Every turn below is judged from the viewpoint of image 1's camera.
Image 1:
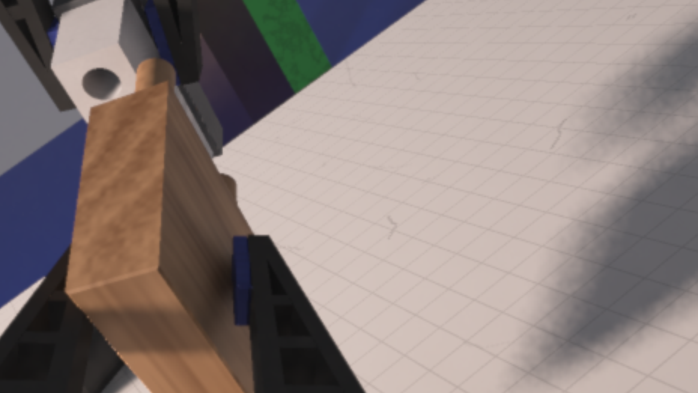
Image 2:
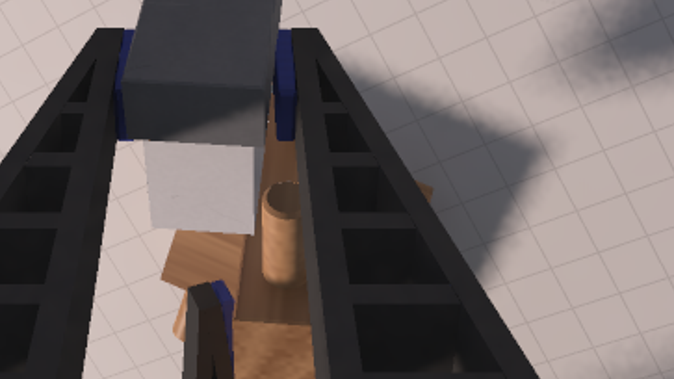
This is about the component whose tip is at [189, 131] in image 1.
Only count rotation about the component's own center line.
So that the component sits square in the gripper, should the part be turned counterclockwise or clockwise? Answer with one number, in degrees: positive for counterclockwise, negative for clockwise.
-24
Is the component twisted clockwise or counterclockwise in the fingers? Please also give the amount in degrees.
counterclockwise, 24°
